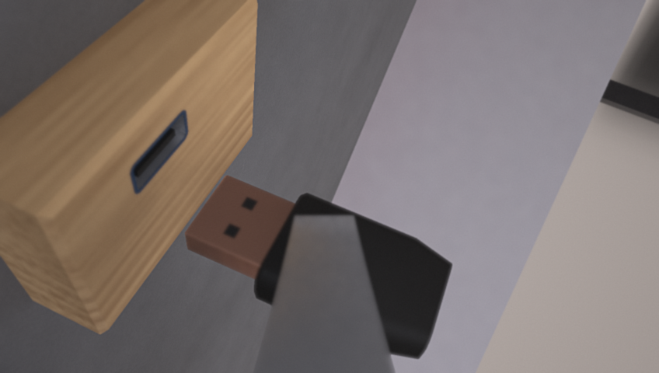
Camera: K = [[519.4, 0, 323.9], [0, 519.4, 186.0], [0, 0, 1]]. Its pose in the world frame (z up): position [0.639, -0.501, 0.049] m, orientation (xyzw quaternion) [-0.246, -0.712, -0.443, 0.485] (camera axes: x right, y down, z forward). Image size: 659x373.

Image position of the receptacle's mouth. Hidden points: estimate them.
[161, 151]

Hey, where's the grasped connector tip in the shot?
[206, 210]

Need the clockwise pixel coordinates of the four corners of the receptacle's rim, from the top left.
[183, 112], [185, 135], [137, 191], [132, 169]

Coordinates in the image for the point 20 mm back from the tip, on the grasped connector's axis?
[329, 263]

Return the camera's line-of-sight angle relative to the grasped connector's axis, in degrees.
71

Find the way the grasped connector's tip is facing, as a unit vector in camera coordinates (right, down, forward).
[-0.92, -0.38, 0.14]

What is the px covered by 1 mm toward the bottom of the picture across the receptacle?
6.8

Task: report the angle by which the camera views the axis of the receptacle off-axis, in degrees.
65

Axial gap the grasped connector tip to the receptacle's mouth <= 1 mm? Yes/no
No

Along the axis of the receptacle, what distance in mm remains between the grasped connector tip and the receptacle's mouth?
9.4 mm

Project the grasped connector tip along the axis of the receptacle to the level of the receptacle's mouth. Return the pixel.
[152, 185]

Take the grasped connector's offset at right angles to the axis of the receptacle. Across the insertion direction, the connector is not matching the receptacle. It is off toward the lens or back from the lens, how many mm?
Back from the lens, 2.5 mm.

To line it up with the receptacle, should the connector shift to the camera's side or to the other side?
the camera's side

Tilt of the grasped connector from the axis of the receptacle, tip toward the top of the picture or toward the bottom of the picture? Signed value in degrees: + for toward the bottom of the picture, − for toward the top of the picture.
1

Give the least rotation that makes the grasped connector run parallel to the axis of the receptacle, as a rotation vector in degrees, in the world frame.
[-1, 1, 0]

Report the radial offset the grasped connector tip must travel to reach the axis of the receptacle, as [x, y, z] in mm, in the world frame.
[-3.9, -4.3, 0.0]

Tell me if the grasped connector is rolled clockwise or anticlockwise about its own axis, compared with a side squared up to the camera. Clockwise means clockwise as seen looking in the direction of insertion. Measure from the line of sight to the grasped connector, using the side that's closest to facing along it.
Clockwise

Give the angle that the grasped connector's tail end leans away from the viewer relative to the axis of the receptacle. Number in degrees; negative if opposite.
0

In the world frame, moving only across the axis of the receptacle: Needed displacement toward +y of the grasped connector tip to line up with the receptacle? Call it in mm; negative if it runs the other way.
-4.3
